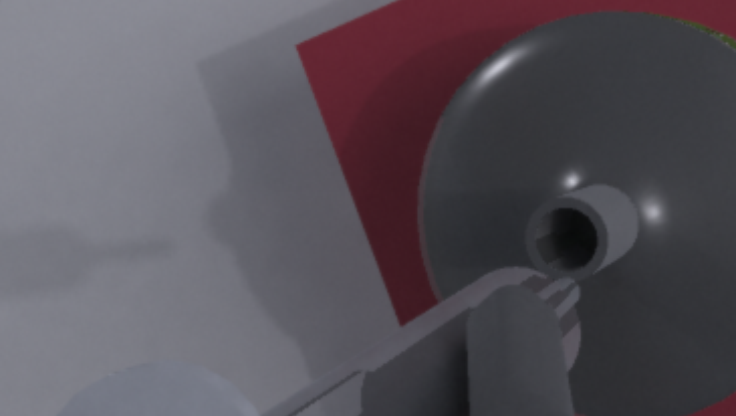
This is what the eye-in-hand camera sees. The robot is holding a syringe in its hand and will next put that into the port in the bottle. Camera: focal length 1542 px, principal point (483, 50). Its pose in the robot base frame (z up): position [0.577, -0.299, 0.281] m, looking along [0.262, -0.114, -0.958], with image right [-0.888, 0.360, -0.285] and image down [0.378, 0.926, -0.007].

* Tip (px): (565, 291)
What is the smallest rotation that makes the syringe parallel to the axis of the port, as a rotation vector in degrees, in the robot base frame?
[2, 0, 0]
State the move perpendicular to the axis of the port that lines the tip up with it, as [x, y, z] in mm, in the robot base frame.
[2.5, -5.2, 0.0]
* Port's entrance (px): (566, 239)
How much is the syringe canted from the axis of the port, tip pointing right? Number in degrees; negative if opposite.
-1
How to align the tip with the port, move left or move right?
Left
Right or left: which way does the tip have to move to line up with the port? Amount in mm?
Left, 4.3 mm
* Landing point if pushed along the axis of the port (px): (599, 271)
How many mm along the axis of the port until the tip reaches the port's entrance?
Hard to tell from nearly end-on: roughly 4 to 25 mm. A look from the side would help.
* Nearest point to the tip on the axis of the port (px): (529, 256)
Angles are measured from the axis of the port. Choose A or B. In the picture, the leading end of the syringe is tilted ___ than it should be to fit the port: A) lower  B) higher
B
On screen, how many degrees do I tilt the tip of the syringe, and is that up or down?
2°, down
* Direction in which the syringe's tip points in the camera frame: [0.27, -0.03, 0.96]
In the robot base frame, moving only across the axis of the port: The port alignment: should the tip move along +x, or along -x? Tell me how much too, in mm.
+x, 2.5 mm
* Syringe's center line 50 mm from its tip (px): (436, 397)
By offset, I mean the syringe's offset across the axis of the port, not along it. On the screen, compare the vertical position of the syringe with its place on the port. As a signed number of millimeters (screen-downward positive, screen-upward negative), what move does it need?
-3.9 mm
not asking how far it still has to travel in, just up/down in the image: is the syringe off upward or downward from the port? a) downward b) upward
a
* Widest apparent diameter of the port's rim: 64 px
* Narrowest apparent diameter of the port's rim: 61 px
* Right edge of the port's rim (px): (597, 240)
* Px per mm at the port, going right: 7.7
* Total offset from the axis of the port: 5.8 mm
